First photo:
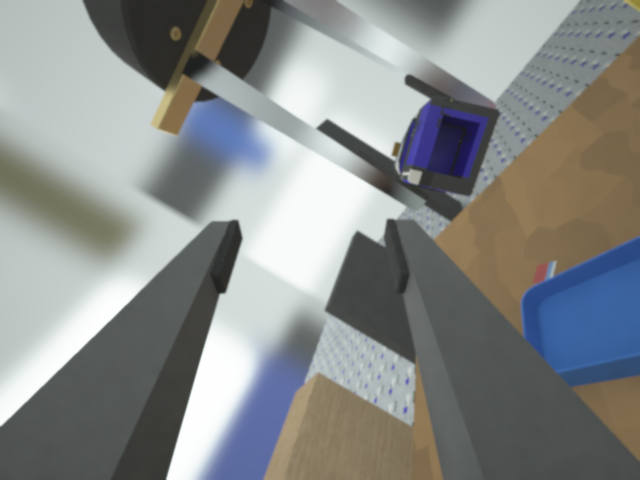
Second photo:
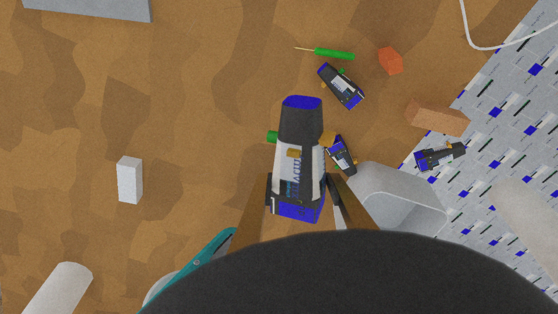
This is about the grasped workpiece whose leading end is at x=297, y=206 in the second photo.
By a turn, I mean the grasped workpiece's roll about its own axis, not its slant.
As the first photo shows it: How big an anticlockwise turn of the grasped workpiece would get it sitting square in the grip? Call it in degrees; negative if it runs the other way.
-20

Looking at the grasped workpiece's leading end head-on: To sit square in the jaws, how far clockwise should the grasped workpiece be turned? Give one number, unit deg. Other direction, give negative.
+20

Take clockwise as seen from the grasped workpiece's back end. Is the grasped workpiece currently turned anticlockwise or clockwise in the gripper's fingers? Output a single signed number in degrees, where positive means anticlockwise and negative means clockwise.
-20

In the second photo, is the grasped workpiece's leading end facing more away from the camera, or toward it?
away
